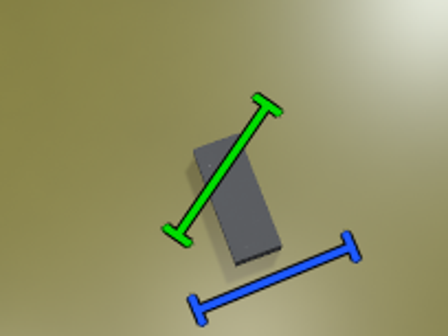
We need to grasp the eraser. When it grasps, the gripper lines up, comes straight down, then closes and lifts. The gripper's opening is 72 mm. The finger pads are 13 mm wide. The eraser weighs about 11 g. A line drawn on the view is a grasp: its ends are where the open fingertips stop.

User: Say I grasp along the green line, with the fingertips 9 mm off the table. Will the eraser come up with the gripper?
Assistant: Yes
